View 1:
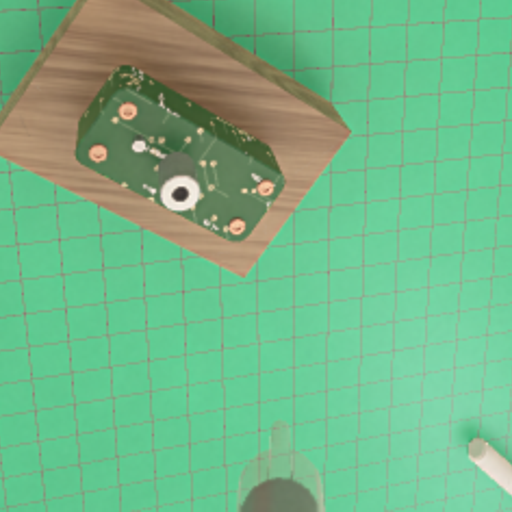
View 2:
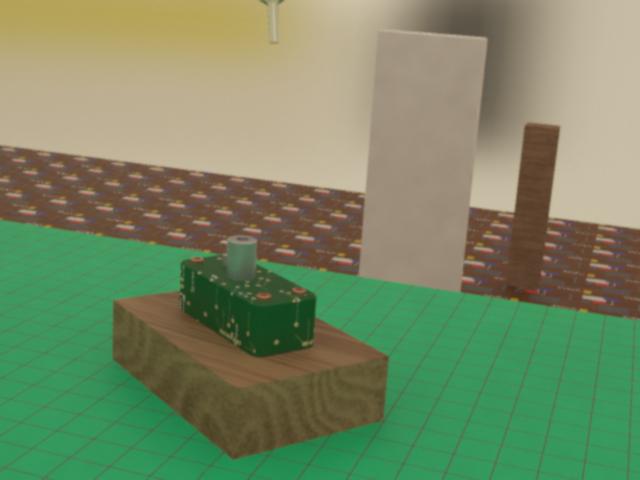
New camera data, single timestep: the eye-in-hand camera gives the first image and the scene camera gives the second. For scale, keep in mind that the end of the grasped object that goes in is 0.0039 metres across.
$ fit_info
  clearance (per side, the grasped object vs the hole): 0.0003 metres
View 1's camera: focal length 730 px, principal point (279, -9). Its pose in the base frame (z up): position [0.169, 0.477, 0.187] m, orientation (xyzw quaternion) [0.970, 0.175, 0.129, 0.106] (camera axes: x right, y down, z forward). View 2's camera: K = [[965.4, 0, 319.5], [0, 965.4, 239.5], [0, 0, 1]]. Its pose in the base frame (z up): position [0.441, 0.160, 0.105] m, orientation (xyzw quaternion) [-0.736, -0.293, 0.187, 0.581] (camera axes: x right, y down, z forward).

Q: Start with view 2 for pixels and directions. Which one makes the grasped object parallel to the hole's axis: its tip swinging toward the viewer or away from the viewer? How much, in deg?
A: Away, 18.4°
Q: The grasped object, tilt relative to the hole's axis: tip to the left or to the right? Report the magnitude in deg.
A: Right, 5.6°
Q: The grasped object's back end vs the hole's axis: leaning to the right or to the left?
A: Left
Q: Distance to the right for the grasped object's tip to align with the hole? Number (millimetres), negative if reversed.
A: -7.4
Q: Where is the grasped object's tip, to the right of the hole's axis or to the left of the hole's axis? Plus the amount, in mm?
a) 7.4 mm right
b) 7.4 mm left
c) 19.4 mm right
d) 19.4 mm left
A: a
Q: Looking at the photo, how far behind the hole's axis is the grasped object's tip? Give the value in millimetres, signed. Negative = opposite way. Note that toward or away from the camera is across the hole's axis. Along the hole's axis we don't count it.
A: -11.7
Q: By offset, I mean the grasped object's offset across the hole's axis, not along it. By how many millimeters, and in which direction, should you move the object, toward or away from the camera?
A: 11.7 mm away from the camera
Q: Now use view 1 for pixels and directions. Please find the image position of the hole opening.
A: (180, 194)
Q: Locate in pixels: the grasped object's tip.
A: (280, 429)
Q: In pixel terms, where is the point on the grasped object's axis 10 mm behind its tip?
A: (280, 466)
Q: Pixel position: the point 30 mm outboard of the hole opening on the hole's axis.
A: (192, 265)
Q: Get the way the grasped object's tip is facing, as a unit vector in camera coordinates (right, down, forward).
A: [0.00, 0.00, 1.00]
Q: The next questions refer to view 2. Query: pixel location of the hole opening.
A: (242, 238)
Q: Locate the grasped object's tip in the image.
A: (274, 42)
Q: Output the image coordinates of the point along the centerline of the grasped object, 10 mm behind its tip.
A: (273, 11)
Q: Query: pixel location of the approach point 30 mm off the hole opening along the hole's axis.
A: (246, 152)
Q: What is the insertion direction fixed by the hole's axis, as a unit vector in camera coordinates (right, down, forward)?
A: [-0.06, 0.96, 0.26]
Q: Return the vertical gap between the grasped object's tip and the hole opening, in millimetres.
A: 67.6 mm
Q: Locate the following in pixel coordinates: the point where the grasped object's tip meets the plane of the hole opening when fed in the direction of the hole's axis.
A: (263, 249)
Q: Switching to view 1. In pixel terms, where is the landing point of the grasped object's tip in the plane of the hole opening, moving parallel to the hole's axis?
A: (224, 217)
